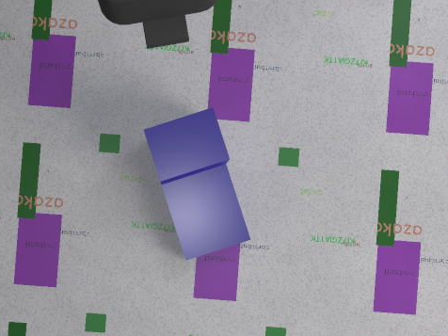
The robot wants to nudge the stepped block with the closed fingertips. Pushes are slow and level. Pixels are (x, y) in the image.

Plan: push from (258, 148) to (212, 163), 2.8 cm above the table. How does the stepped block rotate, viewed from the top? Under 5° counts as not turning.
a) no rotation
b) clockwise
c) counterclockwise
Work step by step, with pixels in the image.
In the image, it goes mostly left.
The center of mass is at (192, 171).
The push's line passes through the center of mass.
Pushing left, through the center of mass, slides it with almost no turn.
Answer: a
